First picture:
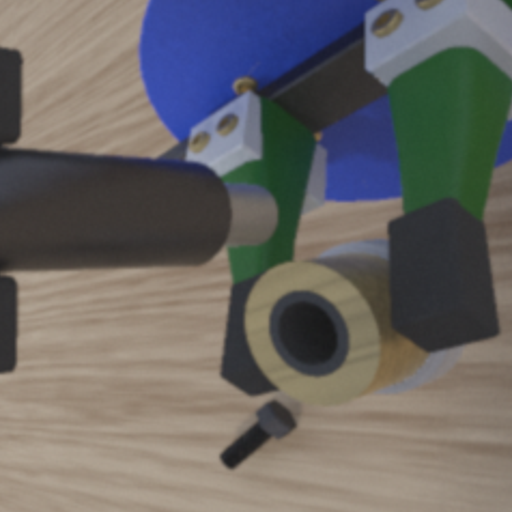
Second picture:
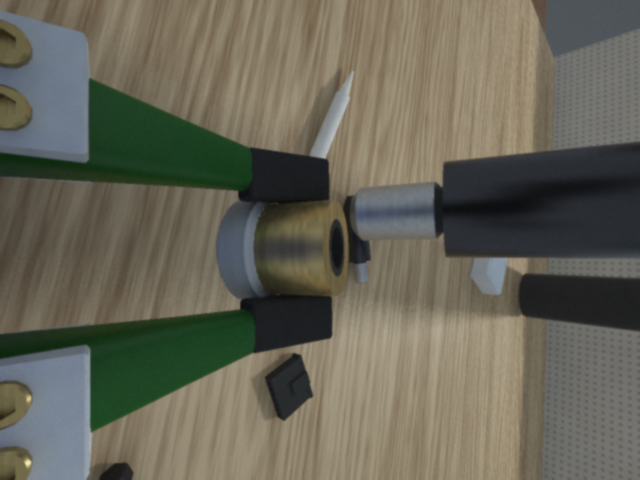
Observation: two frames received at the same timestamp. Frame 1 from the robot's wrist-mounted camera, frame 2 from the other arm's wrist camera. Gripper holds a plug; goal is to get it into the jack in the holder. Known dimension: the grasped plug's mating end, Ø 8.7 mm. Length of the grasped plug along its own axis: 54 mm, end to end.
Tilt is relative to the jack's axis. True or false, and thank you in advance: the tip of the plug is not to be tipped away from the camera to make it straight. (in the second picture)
True
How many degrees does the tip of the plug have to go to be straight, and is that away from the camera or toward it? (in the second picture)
5°, toward the camera
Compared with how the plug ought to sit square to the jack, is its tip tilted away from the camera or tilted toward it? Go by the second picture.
Away from the camera
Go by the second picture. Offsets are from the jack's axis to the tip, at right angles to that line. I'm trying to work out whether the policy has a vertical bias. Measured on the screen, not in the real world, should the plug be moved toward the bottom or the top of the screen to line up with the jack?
Bottom
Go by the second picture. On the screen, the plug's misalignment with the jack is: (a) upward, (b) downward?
(a) upward
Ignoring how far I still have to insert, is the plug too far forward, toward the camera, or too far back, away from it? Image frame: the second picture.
It's too far forward.
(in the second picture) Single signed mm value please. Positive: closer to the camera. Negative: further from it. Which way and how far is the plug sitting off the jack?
17.0
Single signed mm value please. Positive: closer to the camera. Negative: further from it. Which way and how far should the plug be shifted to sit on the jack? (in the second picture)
-17.0
